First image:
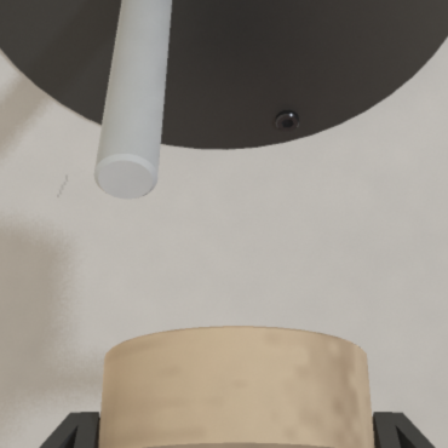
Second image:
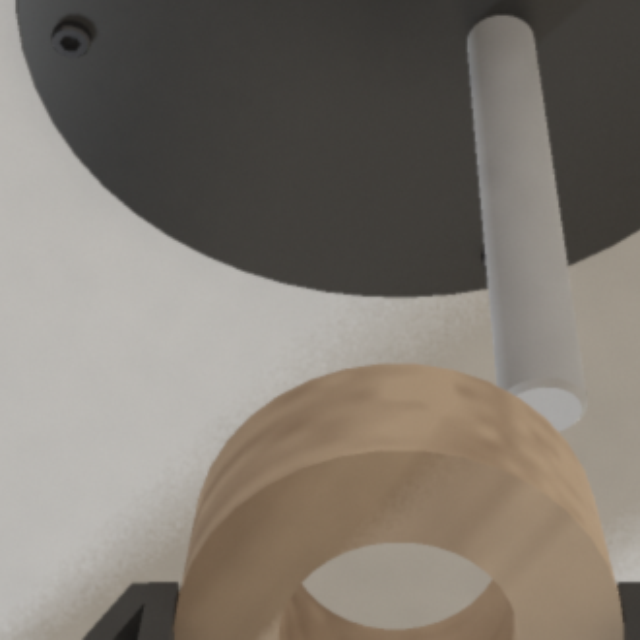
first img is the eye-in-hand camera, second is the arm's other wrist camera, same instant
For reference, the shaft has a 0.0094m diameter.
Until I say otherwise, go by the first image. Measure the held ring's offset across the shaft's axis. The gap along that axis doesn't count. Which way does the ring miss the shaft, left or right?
right
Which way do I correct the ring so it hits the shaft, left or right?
left
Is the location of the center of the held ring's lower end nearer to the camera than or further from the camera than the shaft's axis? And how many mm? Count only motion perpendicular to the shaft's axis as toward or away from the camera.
10.7 mm further
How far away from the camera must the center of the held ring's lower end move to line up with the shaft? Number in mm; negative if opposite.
-10.7
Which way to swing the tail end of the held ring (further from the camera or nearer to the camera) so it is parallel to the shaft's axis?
nearer
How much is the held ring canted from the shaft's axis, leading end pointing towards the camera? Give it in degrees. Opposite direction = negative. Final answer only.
21.0
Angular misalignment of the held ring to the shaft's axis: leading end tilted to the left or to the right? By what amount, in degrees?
1.3° left
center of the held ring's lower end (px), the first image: (235, 359)
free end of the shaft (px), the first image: (125, 180)
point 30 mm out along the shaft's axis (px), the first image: (104, 356)
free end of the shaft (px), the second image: (543, 411)
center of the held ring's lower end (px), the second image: (396, 540)
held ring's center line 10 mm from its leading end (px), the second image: (398, 618)
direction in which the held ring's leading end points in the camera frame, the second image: [0.00, -0.32, 0.95]
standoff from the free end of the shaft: 22.6 mm
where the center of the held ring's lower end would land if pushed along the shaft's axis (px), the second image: (393, 338)
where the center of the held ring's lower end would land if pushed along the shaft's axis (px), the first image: (233, 233)
